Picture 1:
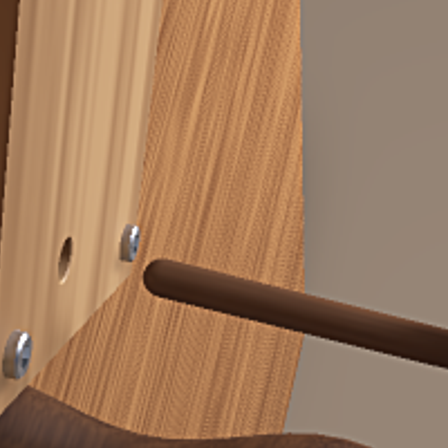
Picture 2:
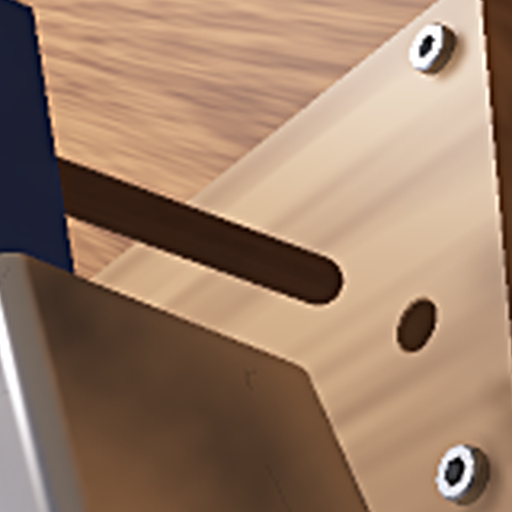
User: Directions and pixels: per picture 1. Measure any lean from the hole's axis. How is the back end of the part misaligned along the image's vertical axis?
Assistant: Tilted down
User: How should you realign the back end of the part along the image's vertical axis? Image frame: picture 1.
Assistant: Tilt it up
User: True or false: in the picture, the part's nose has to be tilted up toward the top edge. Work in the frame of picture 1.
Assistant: False
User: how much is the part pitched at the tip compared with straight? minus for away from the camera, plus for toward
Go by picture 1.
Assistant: -3°
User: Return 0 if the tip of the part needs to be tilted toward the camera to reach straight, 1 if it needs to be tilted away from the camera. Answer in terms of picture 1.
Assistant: 0
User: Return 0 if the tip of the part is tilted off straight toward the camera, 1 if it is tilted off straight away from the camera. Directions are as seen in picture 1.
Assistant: 1
